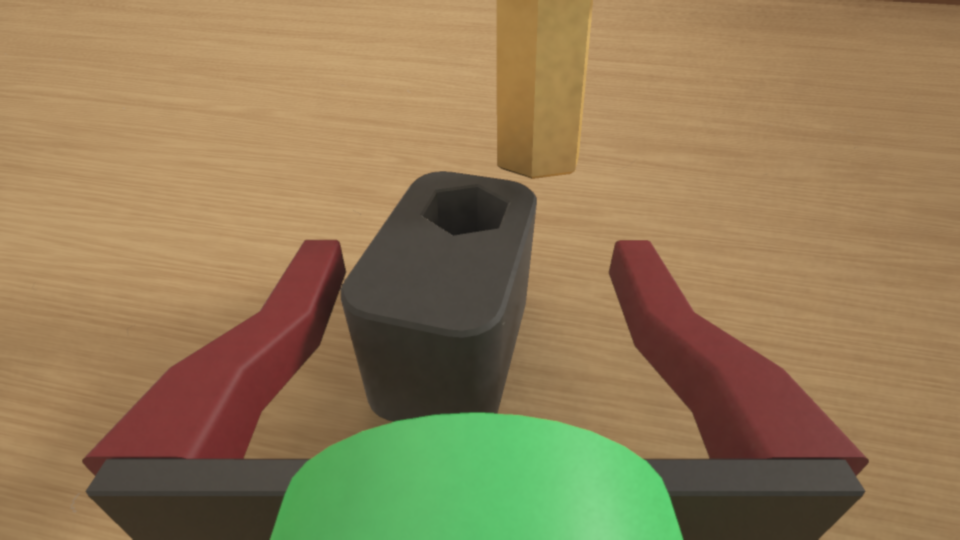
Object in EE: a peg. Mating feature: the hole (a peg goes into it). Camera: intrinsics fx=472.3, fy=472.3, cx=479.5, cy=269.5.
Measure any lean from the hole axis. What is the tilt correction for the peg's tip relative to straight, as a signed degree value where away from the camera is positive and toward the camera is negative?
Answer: +9.3°

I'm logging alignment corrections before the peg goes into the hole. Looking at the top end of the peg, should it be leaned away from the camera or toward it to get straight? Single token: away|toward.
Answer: toward

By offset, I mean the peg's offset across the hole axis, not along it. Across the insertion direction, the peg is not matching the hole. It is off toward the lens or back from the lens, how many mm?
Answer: Back from the lens, 10.4 mm.

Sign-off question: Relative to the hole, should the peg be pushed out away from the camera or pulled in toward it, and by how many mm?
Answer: In toward the camera, 10.4 mm

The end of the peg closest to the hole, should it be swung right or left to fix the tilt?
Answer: It should be swung left.

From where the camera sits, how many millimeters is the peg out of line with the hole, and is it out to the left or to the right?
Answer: 19.7 mm, to the right

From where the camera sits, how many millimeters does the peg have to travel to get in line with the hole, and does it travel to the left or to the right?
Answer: 19.7 mm, to the left
